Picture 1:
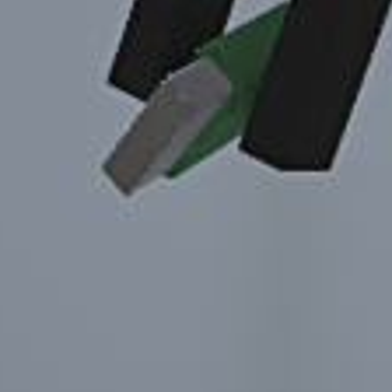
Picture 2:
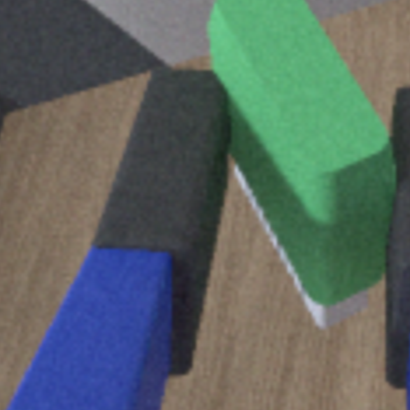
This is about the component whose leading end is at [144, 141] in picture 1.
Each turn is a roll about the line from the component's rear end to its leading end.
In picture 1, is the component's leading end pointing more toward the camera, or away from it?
toward
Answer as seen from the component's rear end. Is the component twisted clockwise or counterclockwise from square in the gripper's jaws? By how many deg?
counterclockwise, 31°
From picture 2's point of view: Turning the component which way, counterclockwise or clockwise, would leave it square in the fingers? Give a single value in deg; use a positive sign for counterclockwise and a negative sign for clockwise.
-31
